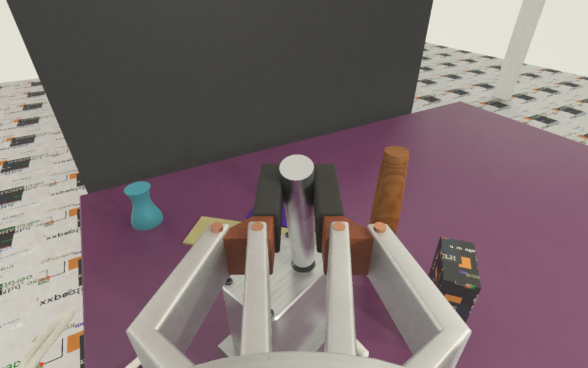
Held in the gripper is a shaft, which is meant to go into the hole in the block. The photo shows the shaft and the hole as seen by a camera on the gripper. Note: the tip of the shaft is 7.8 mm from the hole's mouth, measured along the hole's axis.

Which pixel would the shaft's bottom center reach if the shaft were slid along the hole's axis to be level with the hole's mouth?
(303, 264)

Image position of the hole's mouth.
(303, 263)

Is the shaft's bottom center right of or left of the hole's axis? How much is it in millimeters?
0.0 mm

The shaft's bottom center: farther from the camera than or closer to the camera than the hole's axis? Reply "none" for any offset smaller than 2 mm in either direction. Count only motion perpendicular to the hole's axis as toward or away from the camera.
none

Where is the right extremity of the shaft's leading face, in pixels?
(314, 256)

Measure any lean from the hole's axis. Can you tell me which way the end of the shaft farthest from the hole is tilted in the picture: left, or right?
Left

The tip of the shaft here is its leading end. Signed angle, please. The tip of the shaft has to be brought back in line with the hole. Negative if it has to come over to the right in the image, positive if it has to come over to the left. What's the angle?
2°

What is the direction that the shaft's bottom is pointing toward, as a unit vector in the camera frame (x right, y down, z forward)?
[0.05, 0.61, 0.79]

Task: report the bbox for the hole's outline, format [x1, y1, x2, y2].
[290, 254, 315, 272]

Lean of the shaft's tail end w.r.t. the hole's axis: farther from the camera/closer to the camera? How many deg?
19° closer

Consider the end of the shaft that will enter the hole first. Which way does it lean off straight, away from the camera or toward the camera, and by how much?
Away from the camera, 19°

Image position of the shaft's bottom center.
(303, 256)
